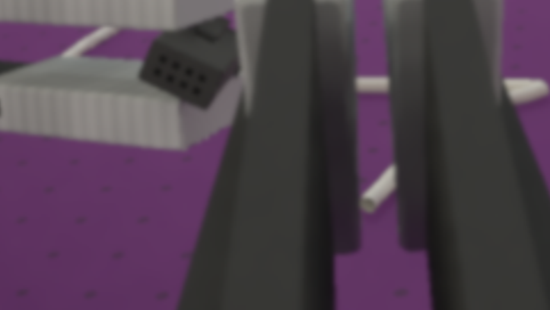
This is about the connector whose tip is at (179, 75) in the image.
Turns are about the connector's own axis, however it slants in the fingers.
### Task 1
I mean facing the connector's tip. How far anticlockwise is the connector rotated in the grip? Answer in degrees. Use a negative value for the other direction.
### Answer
-26

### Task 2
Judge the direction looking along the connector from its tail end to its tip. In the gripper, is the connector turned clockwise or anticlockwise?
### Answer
Anticlockwise

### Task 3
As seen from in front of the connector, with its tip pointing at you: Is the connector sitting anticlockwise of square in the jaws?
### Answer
No

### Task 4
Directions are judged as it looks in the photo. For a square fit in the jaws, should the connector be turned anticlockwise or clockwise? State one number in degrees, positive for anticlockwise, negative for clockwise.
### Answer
+26
